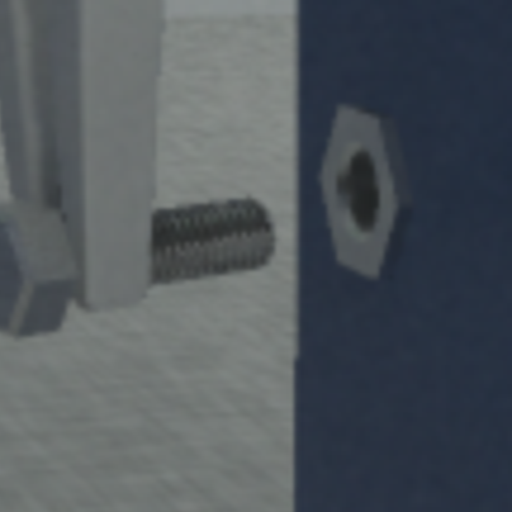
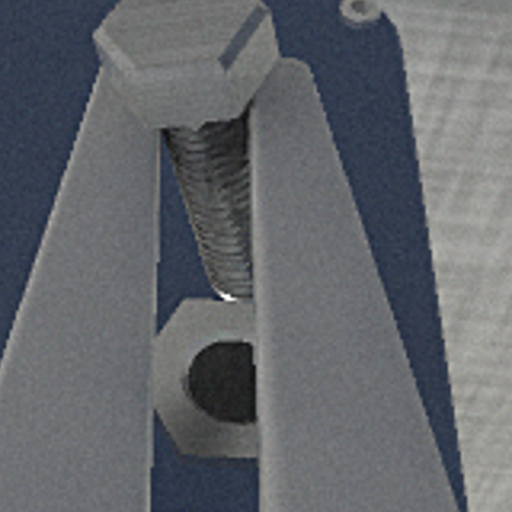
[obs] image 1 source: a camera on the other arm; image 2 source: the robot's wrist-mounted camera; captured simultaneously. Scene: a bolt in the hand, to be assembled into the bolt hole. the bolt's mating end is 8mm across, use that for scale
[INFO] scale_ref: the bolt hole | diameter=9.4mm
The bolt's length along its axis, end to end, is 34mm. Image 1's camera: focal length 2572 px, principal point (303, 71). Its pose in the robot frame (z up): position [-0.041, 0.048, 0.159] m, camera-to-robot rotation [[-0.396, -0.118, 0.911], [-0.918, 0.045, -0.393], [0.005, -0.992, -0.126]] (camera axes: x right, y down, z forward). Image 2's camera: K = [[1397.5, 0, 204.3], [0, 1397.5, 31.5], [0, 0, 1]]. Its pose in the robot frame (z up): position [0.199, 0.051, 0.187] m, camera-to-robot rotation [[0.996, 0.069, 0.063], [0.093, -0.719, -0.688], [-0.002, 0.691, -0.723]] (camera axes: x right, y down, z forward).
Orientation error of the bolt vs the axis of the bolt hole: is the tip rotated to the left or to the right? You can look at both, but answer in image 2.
right
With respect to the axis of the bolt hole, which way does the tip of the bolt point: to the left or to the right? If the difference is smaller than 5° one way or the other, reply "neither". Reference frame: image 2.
right
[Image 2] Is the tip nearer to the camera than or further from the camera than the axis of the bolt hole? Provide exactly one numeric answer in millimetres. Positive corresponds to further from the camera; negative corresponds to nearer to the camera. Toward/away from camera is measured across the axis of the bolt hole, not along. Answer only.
3.8
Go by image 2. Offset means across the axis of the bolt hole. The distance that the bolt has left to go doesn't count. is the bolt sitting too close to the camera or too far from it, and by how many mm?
too far from the camera, 3.8 mm
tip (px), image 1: (255, 233)
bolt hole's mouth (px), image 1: (357, 191)
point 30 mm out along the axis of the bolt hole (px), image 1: (98, 209)
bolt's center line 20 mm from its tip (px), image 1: (103, 255)
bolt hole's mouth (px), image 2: (235, 375)
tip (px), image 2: (249, 271)
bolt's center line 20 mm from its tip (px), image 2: (210, 132)
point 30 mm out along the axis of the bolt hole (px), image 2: (274, 180)
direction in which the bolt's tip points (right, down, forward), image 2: [0.19, 0.71, 0.68]
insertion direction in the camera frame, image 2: [-0.10, 0.72, 0.69]
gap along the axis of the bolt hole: 12.1 mm
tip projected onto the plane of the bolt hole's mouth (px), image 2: (235, 343)
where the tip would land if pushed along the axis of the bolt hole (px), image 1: (357, 225)
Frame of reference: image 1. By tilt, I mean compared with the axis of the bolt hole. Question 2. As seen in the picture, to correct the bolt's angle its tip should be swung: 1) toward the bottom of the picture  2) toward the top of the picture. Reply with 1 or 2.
1
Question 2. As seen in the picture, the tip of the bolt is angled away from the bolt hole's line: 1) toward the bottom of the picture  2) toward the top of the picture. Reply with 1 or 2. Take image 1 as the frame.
2
